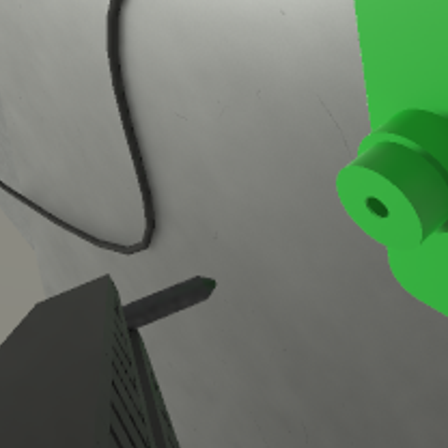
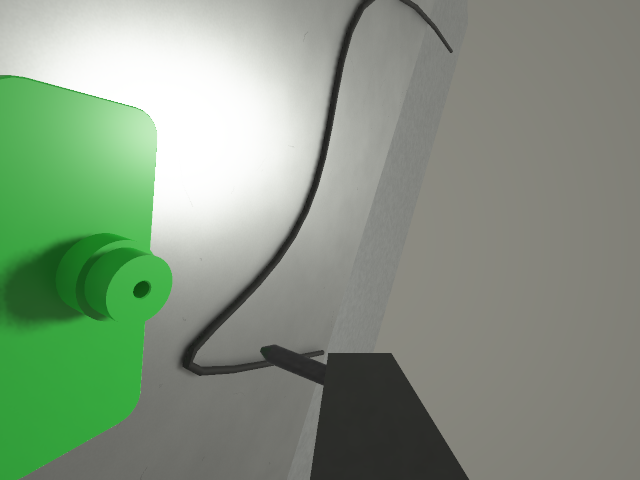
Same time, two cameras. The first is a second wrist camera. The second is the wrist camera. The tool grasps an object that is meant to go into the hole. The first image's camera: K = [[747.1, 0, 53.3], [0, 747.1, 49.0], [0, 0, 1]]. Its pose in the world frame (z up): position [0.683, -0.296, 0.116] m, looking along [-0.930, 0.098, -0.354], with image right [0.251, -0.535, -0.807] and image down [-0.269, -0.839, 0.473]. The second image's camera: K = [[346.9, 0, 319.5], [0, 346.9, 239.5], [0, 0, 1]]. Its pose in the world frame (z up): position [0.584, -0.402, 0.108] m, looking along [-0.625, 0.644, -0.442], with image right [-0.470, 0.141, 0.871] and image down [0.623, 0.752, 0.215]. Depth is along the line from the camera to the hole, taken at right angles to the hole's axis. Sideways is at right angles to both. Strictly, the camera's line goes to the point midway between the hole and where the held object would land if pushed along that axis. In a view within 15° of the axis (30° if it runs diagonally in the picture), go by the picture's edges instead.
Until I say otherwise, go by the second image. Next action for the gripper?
Tilt the object's tail end 15° towards the camera, pivoting on its leading end. Shift the object 1.5 mm up in the image and 7.6 mm towards the camera. Then guide it straight in.
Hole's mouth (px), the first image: [377, 208]
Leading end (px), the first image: [215, 282]
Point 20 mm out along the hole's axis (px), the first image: [304, 268]
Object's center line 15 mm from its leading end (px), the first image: [137, 313]
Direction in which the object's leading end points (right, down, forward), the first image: [0.93, -0.30, 0.20]
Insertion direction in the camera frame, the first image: [0.81, -0.47, 0.35]
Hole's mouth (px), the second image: [142, 289]
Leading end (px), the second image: [261, 349]
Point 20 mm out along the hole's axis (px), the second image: [196, 313]
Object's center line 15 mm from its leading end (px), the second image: [321, 373]
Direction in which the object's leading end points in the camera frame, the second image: [-0.93, -0.30, 0.20]
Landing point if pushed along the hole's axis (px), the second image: [159, 304]
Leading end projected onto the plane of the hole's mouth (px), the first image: [349, 175]
